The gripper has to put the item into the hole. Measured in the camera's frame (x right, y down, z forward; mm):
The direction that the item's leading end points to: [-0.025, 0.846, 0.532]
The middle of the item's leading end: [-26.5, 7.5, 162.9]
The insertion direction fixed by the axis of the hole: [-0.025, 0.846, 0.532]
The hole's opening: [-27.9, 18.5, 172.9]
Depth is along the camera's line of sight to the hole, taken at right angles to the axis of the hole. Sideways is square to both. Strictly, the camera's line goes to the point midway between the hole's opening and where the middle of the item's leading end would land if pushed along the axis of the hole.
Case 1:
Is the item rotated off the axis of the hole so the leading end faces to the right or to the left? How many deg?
0.0°

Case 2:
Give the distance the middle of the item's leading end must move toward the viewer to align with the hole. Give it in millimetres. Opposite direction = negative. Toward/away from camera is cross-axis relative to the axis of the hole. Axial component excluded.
-2.8

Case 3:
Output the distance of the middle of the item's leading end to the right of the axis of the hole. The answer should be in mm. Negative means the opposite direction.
0.6

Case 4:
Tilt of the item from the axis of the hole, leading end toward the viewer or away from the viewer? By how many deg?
0.0°
